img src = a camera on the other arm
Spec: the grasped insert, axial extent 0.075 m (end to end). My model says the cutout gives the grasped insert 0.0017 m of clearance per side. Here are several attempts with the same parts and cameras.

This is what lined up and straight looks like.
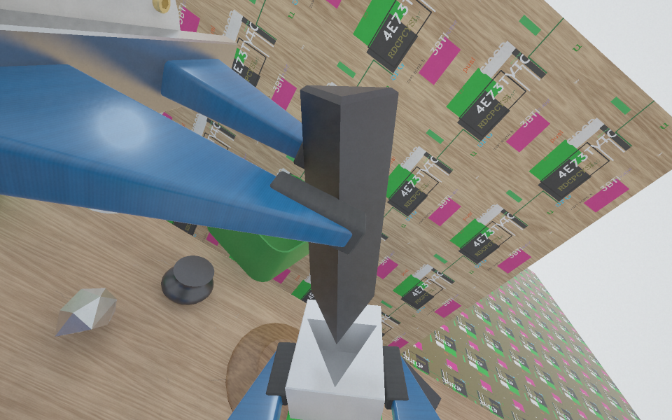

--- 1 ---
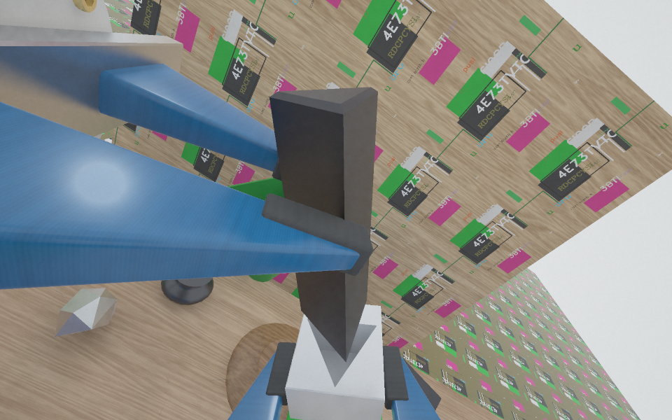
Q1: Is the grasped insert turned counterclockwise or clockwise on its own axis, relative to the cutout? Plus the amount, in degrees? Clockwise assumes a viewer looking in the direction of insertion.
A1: Counterclockwise, 16°
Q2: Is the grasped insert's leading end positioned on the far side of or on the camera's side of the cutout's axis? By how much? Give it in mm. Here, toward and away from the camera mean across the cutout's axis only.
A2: Camera's side, 6 mm
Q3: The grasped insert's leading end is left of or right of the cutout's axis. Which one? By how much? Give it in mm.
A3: Left, 1 mm
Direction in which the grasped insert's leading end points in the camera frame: [0.02, 0.85, 0.53]

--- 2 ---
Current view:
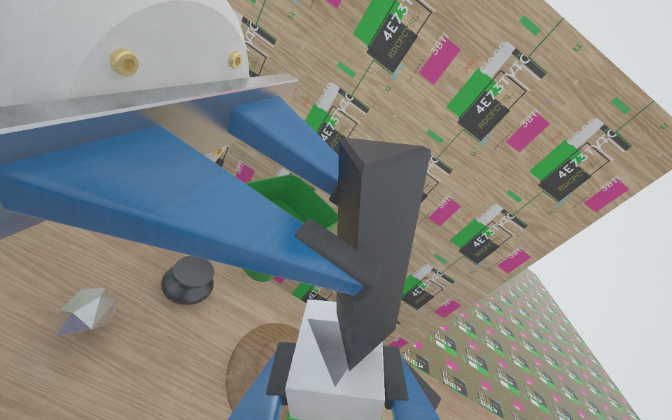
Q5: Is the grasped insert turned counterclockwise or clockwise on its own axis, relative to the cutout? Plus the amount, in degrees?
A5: Clockwise, 14°
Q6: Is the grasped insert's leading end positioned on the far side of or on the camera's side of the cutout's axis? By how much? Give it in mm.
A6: Camera's side, 2 mm
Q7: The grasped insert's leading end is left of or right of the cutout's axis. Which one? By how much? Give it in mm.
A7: Right, 8 mm
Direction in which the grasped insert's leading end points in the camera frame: [-0.01, 0.86, 0.52]

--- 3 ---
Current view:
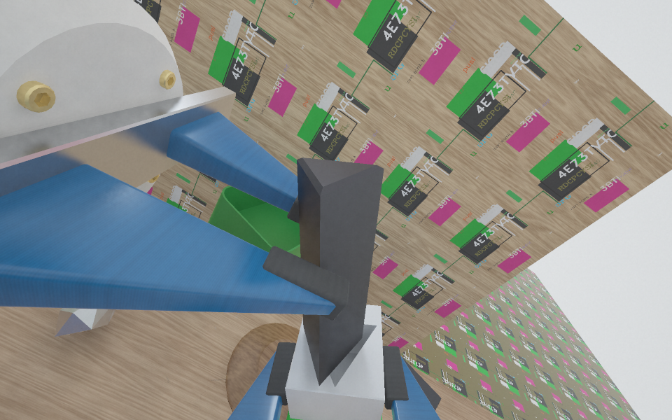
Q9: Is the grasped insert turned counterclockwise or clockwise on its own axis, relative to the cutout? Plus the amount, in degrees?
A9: Clockwise, 5°
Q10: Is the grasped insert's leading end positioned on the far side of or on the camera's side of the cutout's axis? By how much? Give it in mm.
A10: Camera's side, 4 mm
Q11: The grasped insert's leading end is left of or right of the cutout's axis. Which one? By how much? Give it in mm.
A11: Left, 5 mm
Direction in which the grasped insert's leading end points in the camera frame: [-0.04, 0.87, 0.49]

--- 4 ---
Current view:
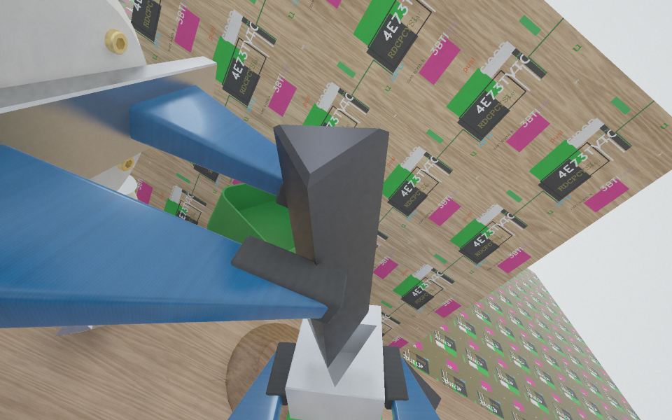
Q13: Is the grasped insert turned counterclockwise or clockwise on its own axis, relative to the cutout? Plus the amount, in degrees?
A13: Clockwise, 2°
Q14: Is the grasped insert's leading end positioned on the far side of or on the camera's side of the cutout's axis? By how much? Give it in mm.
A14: Camera's side, 3 mm
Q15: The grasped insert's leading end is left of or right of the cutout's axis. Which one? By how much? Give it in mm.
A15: Left, 2 mm
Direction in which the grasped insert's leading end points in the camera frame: [0.02, 0.76, 0.65]

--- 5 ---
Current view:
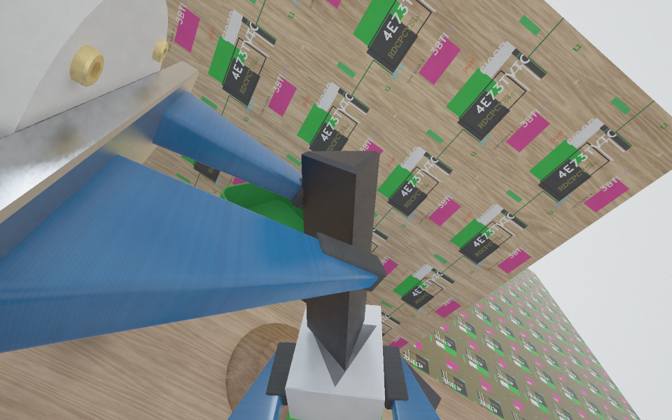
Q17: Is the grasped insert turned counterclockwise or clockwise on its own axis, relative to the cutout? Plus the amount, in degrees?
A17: Counterclockwise, 15°
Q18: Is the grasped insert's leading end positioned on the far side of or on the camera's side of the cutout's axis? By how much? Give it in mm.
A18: 0 mm
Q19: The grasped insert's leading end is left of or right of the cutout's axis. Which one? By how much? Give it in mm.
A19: 0 mm
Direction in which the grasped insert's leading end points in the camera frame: [-0.03, 0.90, 0.43]
